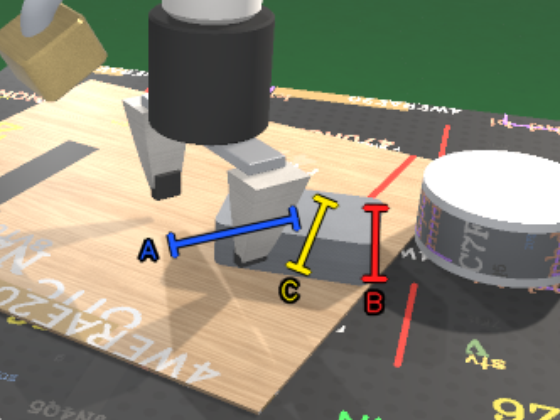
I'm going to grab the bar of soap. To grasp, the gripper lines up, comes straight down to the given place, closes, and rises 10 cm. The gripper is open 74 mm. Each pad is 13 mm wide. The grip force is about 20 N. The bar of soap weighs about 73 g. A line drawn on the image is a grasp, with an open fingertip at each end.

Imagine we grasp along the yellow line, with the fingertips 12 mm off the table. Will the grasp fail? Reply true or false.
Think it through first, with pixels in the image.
Open fingertips: (298, 268) and (325, 201)
Way in: clear.
The fingers overlap it by 11 mm from their tips.
Width at the pads: 50 mm
Once gripped, the pads press on it head-on.
Weight: about 73 g
Center of mass: (298, 231), 7 mm horizontally from the middle of where it's gripped
The pads can hold that.
Answer: false
